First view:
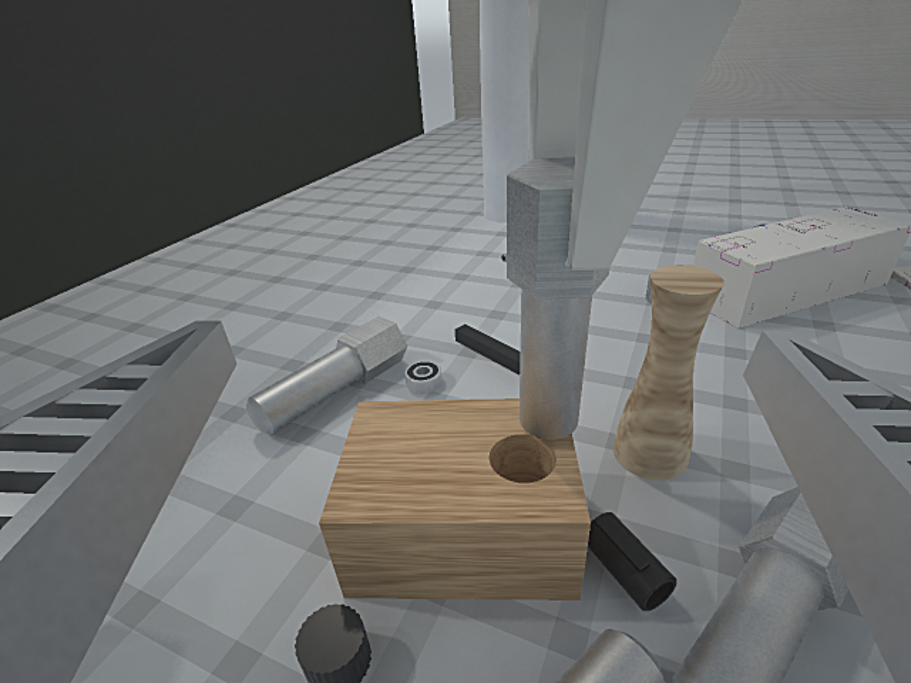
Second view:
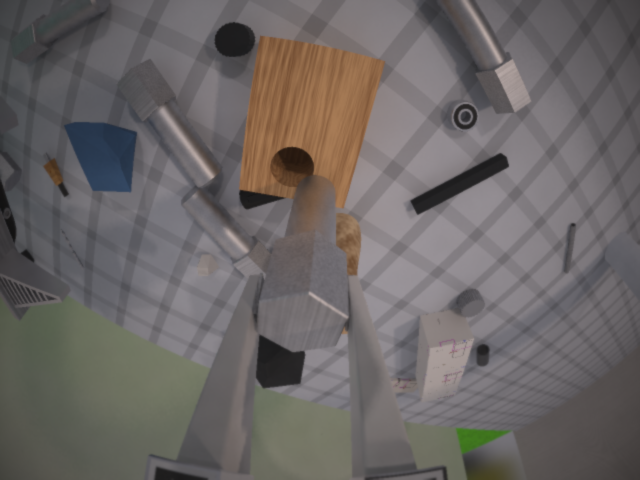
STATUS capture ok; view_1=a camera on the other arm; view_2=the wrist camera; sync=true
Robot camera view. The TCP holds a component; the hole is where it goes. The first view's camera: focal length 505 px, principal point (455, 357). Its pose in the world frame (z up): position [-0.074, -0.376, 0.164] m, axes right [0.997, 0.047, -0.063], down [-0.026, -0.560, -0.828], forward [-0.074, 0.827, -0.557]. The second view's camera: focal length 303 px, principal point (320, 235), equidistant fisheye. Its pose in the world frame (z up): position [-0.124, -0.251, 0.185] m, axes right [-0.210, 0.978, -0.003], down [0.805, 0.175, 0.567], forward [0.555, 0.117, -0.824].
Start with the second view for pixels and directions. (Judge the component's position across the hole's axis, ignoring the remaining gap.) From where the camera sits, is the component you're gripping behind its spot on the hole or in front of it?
Behind
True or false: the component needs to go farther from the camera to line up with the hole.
False
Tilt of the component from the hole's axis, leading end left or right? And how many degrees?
Right, 2.2°
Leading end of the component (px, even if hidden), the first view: (548, 422)
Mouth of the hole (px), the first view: (522, 457)
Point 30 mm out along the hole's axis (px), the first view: (523, 386)
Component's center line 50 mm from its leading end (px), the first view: (556, 300)
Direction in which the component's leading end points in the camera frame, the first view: [0.06, 0.81, 0.59]
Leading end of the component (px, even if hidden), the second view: (315, 191)
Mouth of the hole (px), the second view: (292, 167)
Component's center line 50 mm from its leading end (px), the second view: (308, 249)
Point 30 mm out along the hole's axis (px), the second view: (286, 193)
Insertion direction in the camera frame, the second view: [0.00, -0.57, 0.82]
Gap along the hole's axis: 2.5 mm
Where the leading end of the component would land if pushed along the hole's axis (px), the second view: (316, 189)
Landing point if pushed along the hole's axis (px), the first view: (547, 427)
